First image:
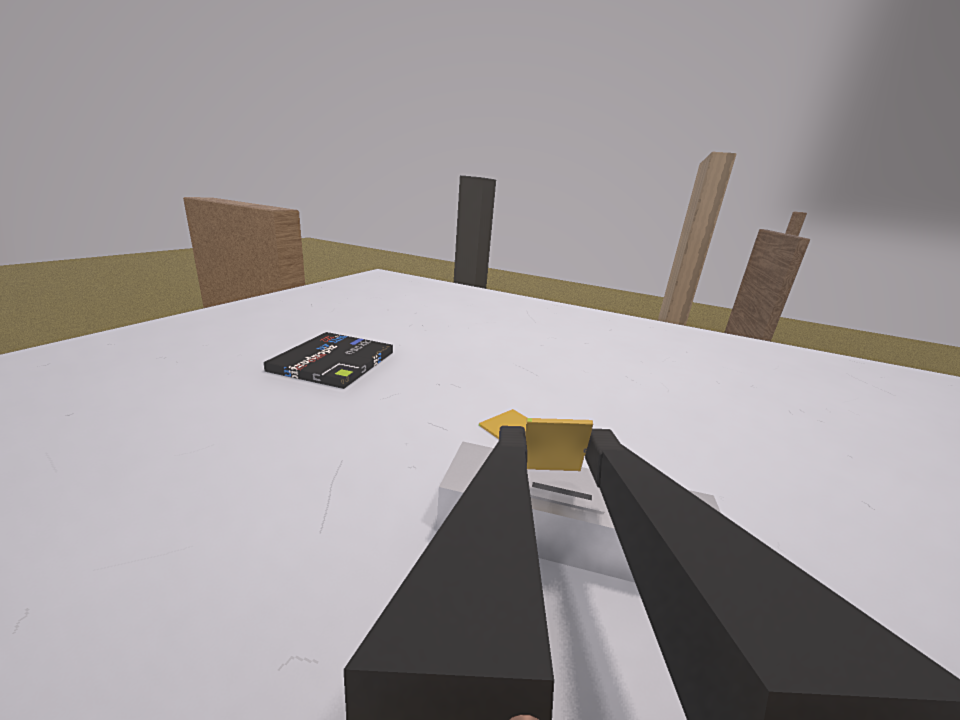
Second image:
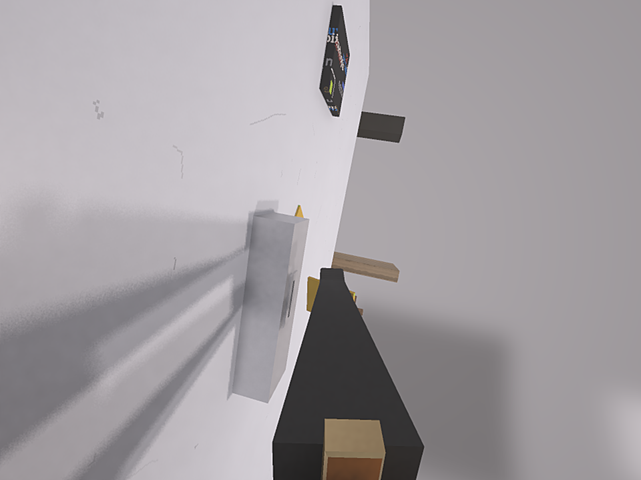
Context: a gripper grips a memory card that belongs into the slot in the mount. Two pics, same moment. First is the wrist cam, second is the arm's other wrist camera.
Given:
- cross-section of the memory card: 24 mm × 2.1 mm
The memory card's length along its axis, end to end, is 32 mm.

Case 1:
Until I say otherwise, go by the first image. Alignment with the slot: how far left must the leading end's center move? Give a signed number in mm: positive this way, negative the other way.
-6.0
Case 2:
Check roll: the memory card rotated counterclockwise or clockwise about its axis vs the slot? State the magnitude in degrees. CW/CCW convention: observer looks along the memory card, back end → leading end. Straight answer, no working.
11° counterclockwise
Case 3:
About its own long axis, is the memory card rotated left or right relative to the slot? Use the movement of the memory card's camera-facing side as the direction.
right
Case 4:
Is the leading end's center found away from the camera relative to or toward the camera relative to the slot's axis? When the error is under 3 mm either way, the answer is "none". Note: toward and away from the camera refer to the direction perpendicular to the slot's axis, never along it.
none
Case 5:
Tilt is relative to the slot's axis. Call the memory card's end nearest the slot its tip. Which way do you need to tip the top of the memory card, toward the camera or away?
away
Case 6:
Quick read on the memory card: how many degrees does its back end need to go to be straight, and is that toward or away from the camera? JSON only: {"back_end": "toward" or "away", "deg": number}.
{"back_end": "away", "deg": 21}
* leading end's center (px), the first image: [551, 468]
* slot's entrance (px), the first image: [561, 490]
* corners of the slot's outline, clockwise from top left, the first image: [532, 481], [591, 495], [592, 500], [531, 486]
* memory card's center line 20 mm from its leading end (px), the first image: [556, 440]
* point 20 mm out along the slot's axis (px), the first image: [569, 452]
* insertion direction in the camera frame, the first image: [-0.10, 0.92, 0.38]
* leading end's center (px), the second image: [307, 293]
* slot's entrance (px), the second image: [291, 299]
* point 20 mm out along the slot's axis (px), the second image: [321, 306]
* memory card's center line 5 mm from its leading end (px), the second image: [314, 296]
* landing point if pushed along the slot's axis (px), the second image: [292, 290]
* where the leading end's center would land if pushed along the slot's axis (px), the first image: [547, 487]
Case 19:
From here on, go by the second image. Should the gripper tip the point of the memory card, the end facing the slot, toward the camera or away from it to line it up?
Toward the camera
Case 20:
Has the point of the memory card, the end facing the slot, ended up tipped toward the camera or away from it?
Away from it
